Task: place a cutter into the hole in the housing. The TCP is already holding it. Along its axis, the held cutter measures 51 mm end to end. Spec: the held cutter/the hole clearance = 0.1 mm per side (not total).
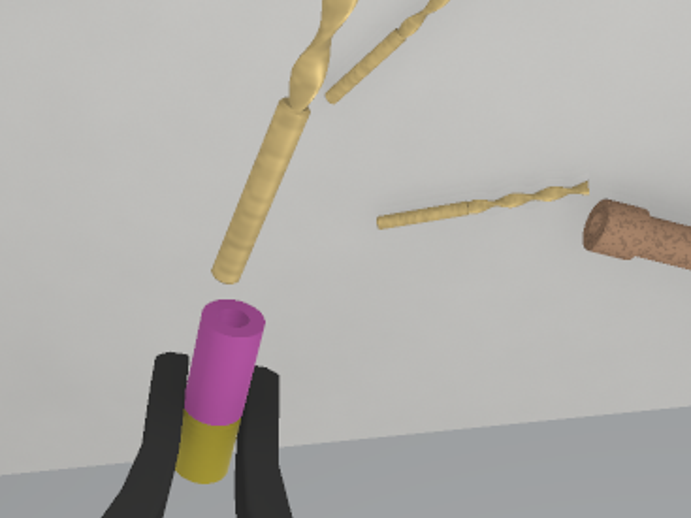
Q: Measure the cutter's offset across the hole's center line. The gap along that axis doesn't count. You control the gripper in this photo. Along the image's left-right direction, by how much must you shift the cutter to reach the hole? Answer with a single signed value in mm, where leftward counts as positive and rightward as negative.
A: -2 mm
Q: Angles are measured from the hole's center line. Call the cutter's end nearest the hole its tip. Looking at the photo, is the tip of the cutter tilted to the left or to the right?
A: To the left.
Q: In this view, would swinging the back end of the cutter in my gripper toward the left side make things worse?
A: No
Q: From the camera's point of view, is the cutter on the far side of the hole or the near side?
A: The far side
